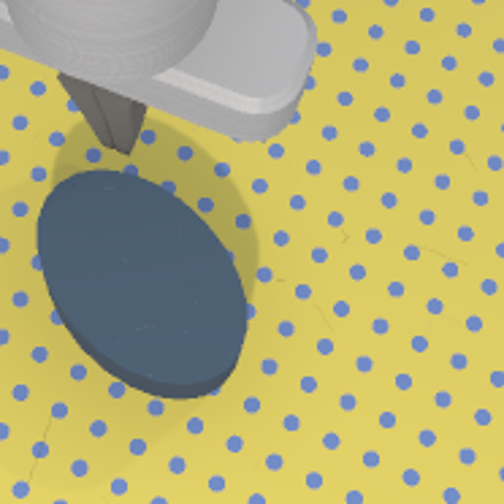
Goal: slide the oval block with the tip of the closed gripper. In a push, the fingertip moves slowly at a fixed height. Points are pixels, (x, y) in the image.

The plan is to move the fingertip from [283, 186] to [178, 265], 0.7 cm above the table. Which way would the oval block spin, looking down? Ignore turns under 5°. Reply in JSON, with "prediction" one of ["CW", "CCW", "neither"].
{"prediction": "neither"}
